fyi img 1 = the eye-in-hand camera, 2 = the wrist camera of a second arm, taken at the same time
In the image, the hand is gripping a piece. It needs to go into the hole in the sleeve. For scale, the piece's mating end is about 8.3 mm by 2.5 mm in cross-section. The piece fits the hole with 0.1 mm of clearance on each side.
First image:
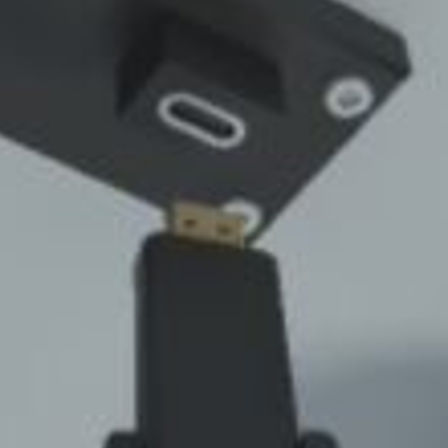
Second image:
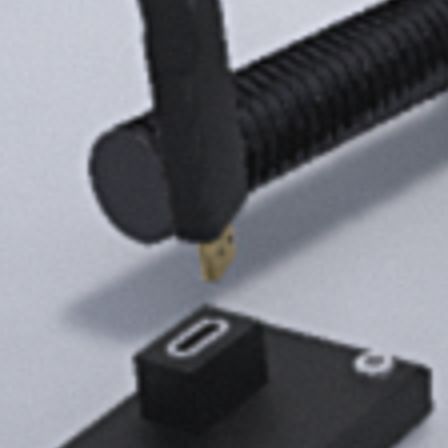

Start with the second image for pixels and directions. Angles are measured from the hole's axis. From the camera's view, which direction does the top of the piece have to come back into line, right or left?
Right
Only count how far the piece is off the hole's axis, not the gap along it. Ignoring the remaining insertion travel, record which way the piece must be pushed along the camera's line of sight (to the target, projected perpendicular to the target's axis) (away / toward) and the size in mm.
Away, 1 mm
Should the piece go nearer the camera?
No
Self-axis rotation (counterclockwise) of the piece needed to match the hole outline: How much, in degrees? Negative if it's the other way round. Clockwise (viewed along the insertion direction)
-18
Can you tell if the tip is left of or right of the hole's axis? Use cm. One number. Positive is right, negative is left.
0.4
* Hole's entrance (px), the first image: [202, 120]
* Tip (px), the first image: [202, 213]
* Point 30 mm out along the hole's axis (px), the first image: [219, 329]
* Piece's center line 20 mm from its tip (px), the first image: [212, 356]
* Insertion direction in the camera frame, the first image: [-0.01, -0.59, 0.81]
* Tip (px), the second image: [219, 267]
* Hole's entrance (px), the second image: [197, 337]
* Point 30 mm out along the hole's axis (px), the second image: [171, 127]
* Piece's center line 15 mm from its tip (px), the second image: [203, 162]
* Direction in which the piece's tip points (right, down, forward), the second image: [0.08, 0.86, 0.50]
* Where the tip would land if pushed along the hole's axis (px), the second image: [228, 337]
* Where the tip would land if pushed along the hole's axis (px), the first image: [197, 148]
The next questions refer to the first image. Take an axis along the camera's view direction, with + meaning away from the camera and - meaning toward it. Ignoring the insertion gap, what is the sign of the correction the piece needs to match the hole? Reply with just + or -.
-
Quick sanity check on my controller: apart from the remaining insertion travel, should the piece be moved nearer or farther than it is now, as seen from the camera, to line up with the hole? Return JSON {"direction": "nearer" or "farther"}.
{"direction": "nearer"}
